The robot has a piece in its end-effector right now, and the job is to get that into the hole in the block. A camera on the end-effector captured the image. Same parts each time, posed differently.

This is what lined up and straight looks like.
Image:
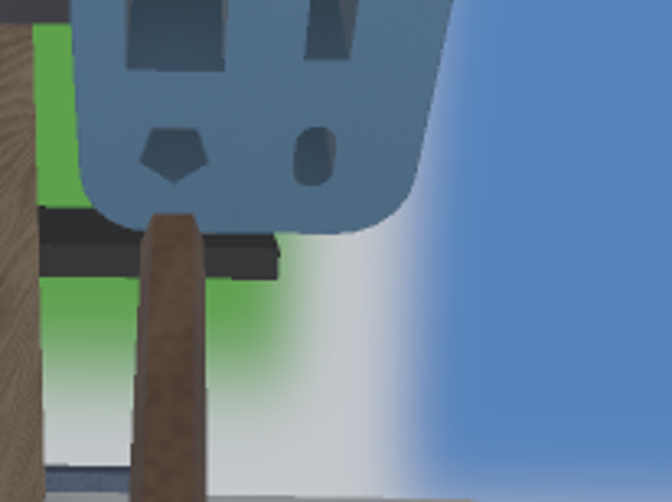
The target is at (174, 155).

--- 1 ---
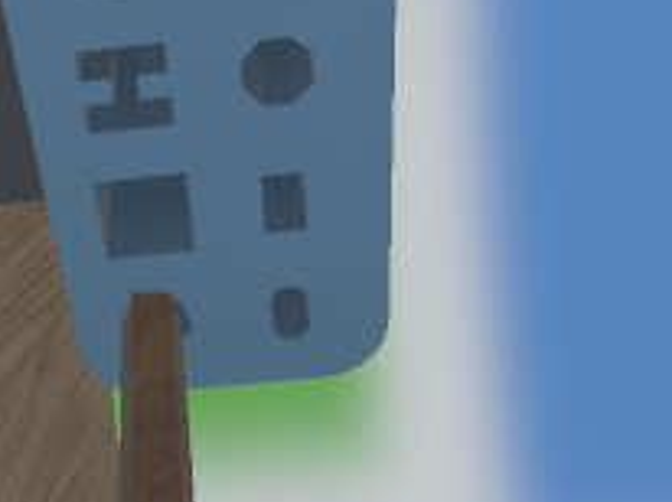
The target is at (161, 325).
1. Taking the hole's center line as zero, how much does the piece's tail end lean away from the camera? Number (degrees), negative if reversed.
-8

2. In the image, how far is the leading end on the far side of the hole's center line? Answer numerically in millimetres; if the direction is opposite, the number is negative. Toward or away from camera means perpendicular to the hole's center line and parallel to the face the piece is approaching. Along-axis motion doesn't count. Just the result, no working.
-11
